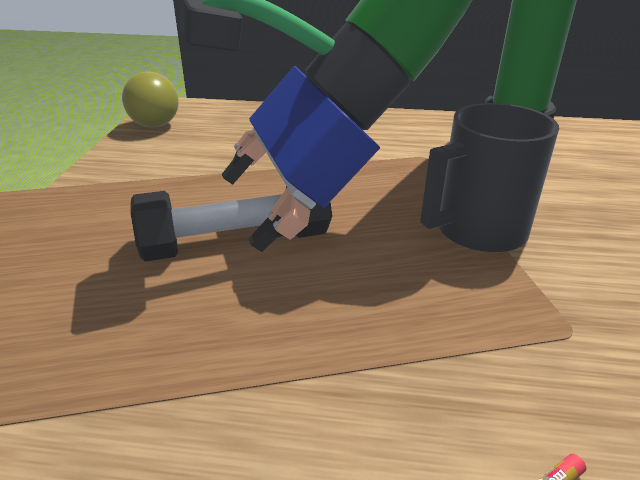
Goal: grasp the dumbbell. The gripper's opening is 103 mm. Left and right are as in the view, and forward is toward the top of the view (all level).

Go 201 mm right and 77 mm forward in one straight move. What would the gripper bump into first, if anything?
The mug
